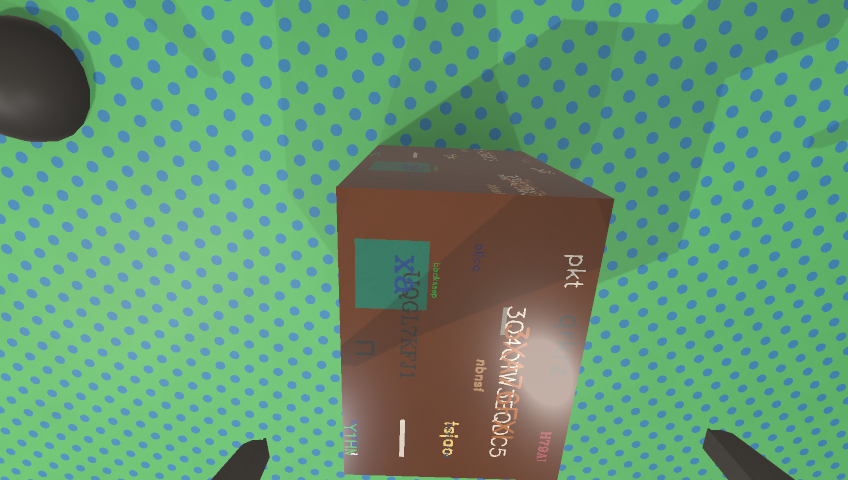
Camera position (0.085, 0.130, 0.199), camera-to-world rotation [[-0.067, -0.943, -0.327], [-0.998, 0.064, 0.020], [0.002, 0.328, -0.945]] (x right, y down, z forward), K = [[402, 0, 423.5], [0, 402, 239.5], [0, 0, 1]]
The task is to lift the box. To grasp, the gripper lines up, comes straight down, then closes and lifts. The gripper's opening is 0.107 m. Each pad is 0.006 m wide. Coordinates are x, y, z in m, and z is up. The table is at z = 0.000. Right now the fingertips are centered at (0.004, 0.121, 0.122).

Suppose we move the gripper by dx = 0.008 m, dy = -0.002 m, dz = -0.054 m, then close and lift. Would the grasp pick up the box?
Yes.
